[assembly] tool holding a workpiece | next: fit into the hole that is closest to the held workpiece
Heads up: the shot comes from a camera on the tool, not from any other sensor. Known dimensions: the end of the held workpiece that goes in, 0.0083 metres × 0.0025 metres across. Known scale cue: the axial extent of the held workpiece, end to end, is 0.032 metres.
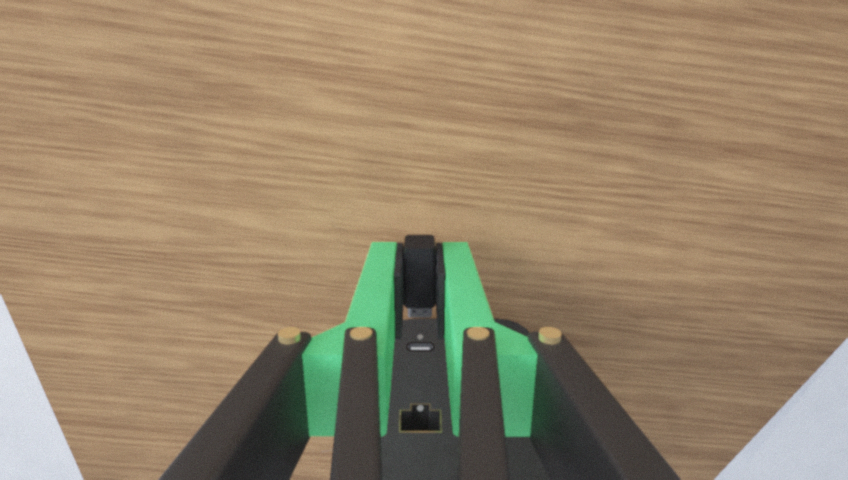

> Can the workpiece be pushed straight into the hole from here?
Yes. It's lined up and straight, so slide it straight in.

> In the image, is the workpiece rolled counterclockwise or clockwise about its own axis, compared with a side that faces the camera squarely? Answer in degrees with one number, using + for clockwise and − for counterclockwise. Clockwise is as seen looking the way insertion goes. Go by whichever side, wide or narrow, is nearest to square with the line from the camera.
0
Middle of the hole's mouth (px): (420, 346)
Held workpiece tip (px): (419, 315)
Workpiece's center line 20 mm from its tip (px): (419, 271)
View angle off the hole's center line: 41°
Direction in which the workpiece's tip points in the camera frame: [0.00, 0.78, 0.62]
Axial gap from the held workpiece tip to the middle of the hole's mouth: 16 mm
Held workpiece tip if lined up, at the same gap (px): (420, 315)
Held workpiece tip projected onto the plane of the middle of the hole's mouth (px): (419, 347)
